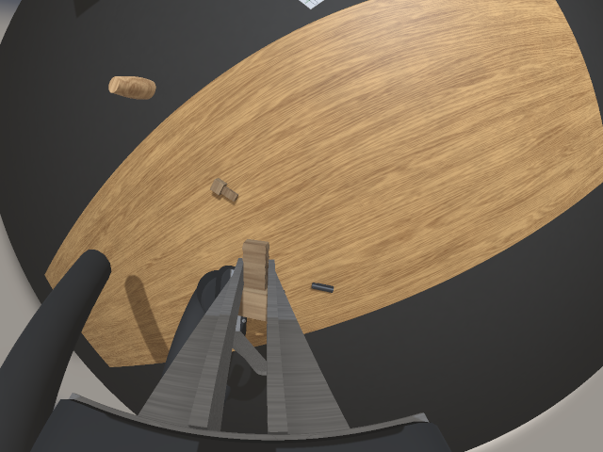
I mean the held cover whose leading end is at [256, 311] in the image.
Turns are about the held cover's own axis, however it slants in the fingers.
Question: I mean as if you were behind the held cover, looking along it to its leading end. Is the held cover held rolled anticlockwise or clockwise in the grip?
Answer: clockwise
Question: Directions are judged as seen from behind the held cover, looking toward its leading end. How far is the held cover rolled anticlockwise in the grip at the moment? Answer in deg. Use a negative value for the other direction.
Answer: -15.4
